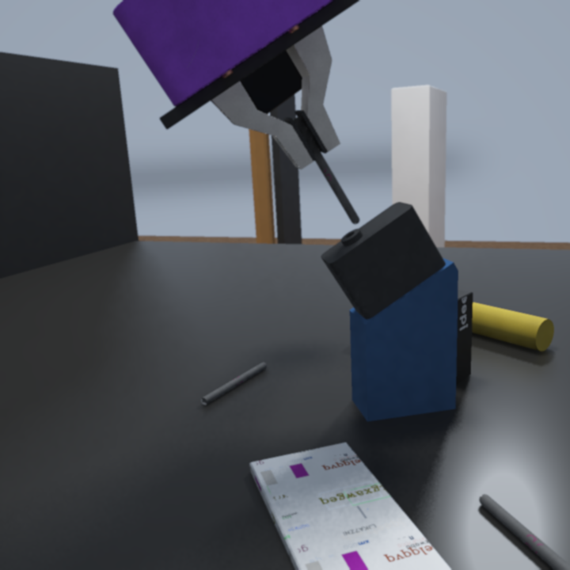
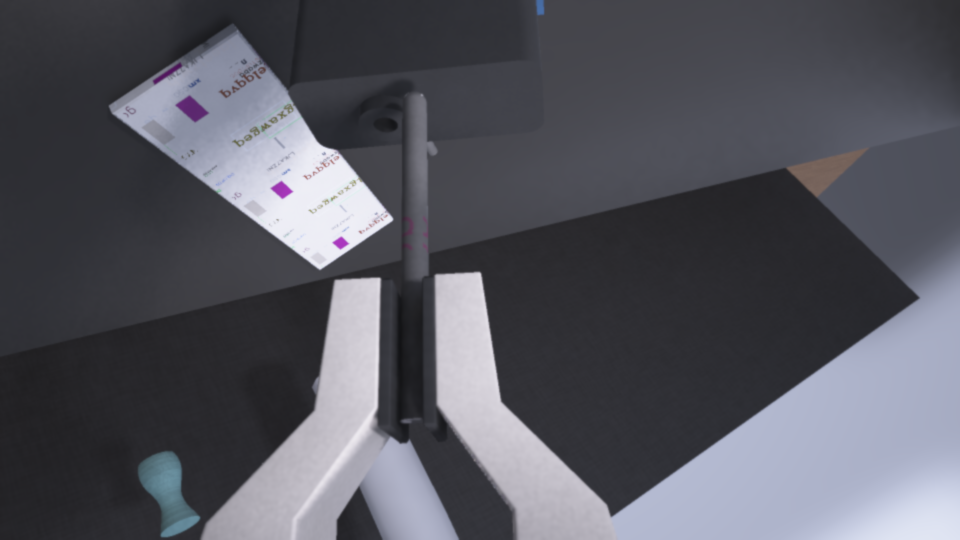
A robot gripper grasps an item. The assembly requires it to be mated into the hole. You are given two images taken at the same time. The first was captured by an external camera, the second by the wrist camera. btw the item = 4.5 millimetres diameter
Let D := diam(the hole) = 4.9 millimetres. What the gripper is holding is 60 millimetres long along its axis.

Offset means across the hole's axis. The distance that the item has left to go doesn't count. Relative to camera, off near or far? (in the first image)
Far

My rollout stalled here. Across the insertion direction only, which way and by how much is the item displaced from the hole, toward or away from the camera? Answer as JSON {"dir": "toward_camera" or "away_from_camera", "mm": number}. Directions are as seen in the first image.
{"dir": "away_from_camera", "mm": 10}

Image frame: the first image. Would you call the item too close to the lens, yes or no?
No

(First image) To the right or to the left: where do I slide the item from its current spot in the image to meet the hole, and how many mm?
To the left, 6 mm
